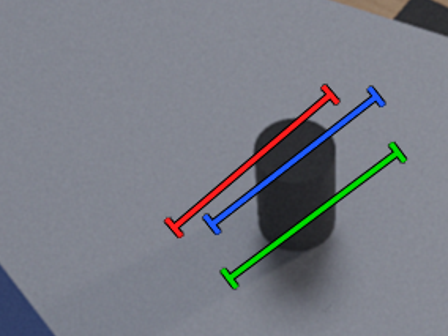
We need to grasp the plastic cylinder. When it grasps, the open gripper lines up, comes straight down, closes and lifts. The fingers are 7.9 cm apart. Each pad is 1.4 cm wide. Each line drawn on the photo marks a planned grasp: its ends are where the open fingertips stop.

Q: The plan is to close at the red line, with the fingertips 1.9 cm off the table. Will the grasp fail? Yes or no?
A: Yes
